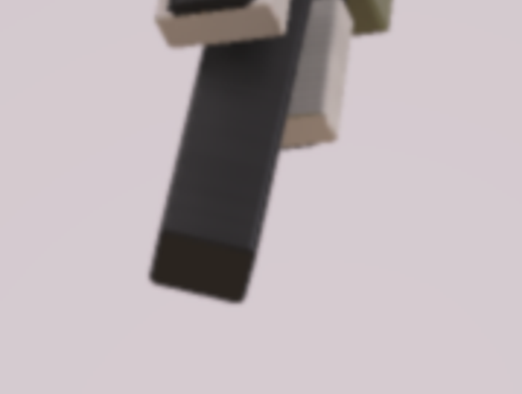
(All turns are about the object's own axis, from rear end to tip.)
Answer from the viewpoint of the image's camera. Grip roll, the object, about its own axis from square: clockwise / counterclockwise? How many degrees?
clockwise, 28 degrees
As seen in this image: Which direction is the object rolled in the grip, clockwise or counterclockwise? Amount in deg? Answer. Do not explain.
clockwise, 28 degrees
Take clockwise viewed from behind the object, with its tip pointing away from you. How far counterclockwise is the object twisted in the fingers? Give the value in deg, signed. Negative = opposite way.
+28
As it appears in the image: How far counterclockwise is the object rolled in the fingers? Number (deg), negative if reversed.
-28
